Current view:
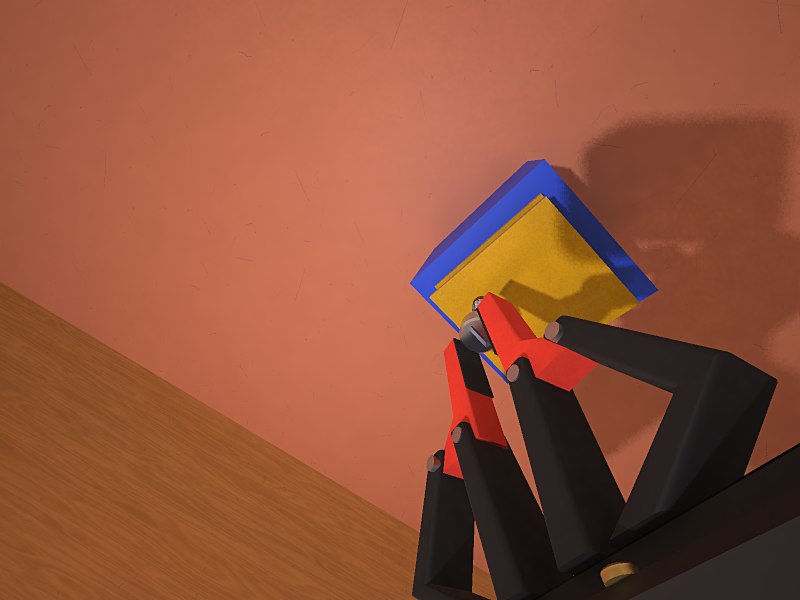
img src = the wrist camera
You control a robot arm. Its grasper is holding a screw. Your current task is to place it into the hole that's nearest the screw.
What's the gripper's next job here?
It's lined up and straight, so guide it straight in.
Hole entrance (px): (482, 304)
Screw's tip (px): (481, 306)
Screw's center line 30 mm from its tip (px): (479, 336)
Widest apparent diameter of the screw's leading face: 17 px
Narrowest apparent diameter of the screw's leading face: 15 px
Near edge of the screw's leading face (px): (482, 298)
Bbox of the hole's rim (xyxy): [472, 295, 492, 313]
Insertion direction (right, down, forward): [0.24, -0.37, 0.90]
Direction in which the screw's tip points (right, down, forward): [0.24, -0.37, 0.90]
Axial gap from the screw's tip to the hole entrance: 2.8 mm
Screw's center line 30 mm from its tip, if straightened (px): (479, 336)
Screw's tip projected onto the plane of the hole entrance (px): (481, 304)
